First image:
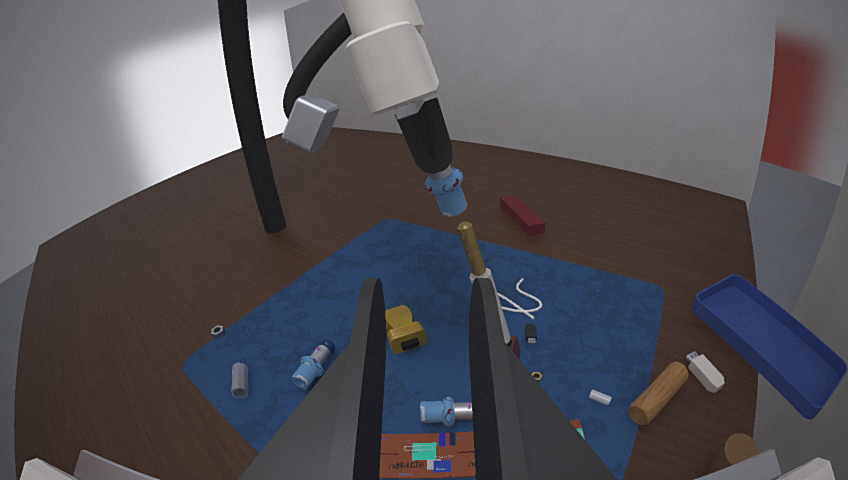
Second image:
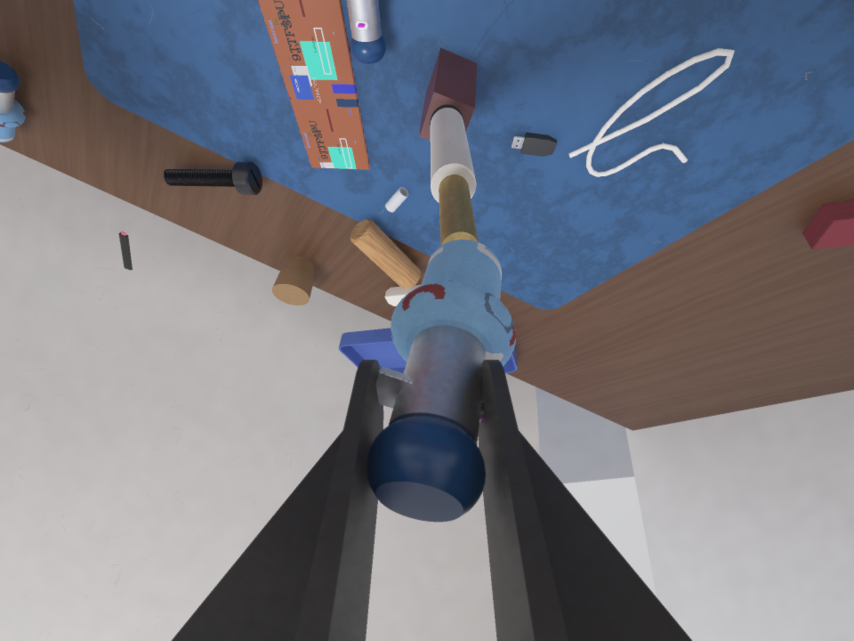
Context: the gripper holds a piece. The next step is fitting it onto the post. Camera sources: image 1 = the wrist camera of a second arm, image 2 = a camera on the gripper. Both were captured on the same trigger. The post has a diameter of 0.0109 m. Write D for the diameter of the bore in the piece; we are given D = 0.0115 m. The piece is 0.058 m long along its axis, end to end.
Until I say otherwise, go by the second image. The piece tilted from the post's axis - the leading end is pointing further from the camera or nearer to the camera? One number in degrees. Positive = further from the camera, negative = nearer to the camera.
2

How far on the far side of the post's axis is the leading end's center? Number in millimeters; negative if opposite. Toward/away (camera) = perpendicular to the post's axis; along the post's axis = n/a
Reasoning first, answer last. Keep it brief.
The second image: leading end at [464, 271], post at [460, 252]
The first image: leading end at [454, 208], post at [463, 223]
Let g be the gap along the axis, d the offset away from the second image's camera, and s the offset to the right in the second image
s ≈ 0.5 mm
In the second image it looks 4.8 mm out along the axis: 0.55 g + 0.83 d = 4.8
In the first image it looks 11.8 mm out along the axis: 0.92 g + 0.02 d + 0.38 s = 11.8
Solving: g = 12.7 mm, d = -2.6 mm
Answer: -2.6

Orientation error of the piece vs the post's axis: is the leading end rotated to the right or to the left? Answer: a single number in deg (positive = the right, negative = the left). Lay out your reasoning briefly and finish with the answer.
Leading end at [464, 271]
50 mm back along its center line: [429, 450]
If it were straight, that would be at [485, 455]
The difference has a component of 54.8 px to the left
At about 6.21 px/mm, that's 54.8 / 6.21 = 8.8 mm
Its back end leans asin(8.8 / 50) = 10° that way, so its leading end points to the right
Answer: 10
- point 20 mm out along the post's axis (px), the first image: [454, 198]
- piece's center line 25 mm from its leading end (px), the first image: [443, 178]
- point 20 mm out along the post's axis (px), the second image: [465, 297]
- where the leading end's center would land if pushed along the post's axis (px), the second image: [461, 244]
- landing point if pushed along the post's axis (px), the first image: [459, 224]

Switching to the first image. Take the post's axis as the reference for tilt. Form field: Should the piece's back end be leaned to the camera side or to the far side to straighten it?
The back end should be leaned 10° to the far side.

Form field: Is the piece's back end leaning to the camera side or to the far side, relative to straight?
The back end leans 10° to the camera side.
